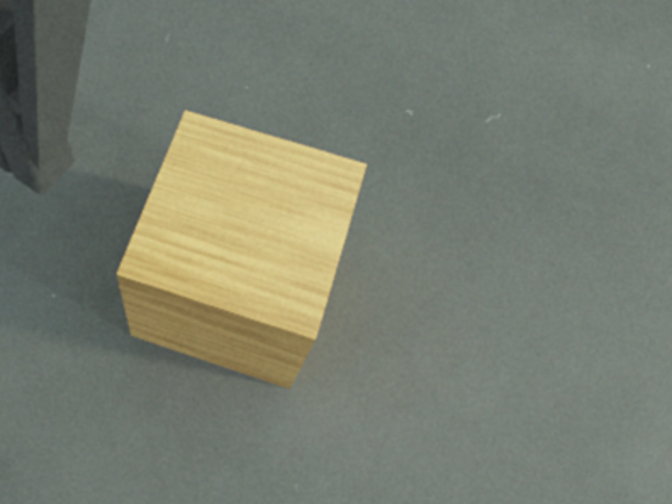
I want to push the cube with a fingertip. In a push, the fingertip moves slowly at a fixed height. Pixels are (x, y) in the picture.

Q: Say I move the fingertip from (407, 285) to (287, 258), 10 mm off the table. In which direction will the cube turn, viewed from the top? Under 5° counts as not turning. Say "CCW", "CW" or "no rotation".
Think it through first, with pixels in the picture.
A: In the picture, it goes mostly left.
The center of mass is at (239, 256). Projected to the push's height, it's at (237, 274).
The push's line passes above the center of mass.
Pushing left, above the center of mass, turns it counterclockwise.
Answer: CCW
